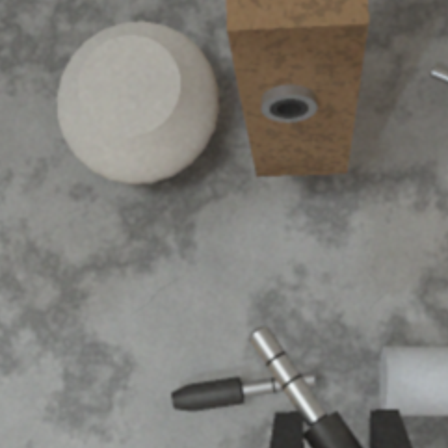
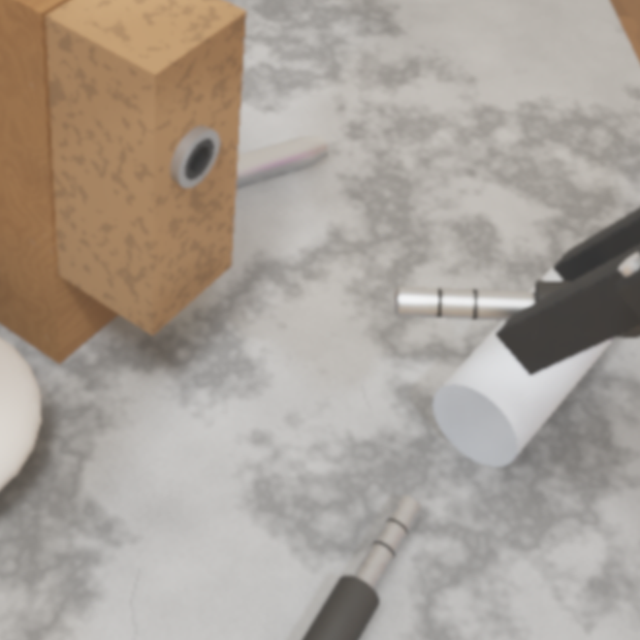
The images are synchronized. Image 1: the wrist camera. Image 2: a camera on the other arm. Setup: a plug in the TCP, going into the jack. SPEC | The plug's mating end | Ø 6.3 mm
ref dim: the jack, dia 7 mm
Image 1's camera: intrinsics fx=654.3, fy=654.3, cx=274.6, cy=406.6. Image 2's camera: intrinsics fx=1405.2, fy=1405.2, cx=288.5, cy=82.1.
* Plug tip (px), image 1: (257, 331)
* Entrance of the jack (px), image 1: (289, 108)
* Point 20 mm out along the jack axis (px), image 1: (290, 180)
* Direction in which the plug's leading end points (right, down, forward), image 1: [-0.55, -0.82, 0.14]
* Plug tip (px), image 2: (394, 301)
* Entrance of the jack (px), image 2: (199, 159)
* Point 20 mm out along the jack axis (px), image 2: (266, 196)
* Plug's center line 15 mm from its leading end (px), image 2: (465, 304)
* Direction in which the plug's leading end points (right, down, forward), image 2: [-1.00, -0.03, 0.06]
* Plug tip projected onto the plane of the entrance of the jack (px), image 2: (172, 173)
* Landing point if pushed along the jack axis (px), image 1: (252, 106)
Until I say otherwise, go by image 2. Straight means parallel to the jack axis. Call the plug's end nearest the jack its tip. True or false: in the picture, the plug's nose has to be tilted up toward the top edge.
True
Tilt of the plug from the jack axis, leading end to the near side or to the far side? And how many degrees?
Near side, 20°
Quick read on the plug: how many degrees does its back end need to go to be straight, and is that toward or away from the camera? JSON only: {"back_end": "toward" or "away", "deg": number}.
{"back_end": "toward", "deg": 20}
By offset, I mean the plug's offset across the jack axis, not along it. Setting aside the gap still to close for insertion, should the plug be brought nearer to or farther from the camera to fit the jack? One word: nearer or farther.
farther
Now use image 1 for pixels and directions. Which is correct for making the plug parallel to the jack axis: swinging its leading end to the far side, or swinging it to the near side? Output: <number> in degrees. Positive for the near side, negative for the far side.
7
